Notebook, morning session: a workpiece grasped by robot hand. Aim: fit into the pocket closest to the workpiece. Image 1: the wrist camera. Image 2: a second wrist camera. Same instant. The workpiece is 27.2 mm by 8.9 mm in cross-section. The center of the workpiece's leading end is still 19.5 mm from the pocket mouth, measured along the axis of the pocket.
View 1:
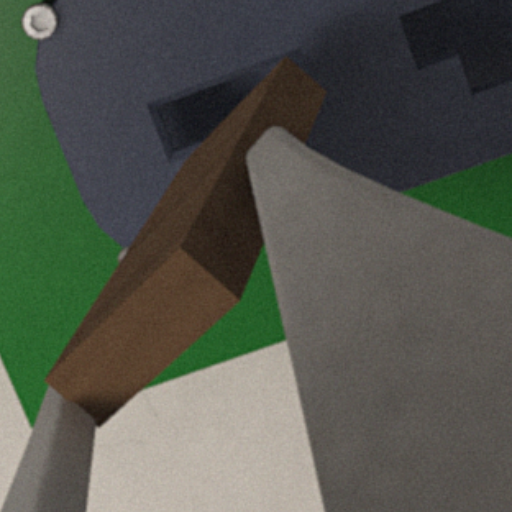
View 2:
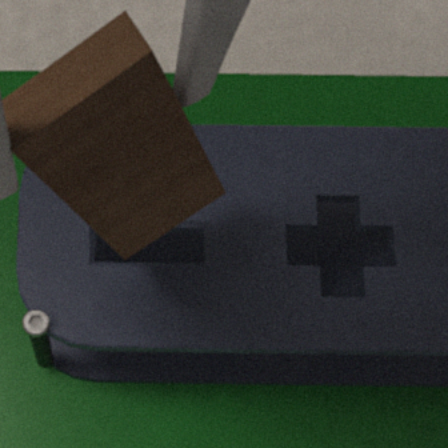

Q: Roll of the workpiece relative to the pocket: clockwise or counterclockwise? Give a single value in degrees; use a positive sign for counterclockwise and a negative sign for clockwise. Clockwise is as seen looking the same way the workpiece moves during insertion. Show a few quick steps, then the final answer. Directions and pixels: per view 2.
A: Across its tip, its midline runs from (115, 244) to (216, 177)
Matched to the pocket, that would run from (108, 217) to (224, 205)
So it's rolled about 29° counterclockwise
Answer: 29
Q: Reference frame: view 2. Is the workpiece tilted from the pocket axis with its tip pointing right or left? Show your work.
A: Tip at (165, 211)
50 mm back along its center line: (94, 117)
If it were straight, that would be at (187, 95)
The difference has a component of 87.9 px left
At about 5.76 px/mm, that's 87.9 / 5.76 = 15.3 mm
Its rear end leans asin(15.3 / 50) = 18° that way, so its tip points right
Answer: right
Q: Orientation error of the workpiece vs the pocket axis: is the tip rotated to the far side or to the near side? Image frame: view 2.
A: far side
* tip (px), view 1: (253, 127)
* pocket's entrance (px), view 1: (234, 106)
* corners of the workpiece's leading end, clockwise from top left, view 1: (286, 55), (326, 91), (223, 194), (185, 160)
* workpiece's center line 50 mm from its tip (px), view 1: (170, 281)
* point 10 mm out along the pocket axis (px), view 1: (237, 118)
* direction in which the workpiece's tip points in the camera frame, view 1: [0.28, -0.35, 0.89]
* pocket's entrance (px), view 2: (150, 242)
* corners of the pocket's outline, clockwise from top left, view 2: (95, 224), (205, 225), (206, 261), (94, 260)
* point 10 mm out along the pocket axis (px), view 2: (153, 227)
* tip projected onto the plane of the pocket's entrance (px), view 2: (159, 242)
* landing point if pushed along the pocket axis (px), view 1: (245, 102)
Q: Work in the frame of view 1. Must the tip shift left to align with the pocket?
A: yes
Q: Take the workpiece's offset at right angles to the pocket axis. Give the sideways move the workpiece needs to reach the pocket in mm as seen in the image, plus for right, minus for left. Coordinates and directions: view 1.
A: -2.1 mm
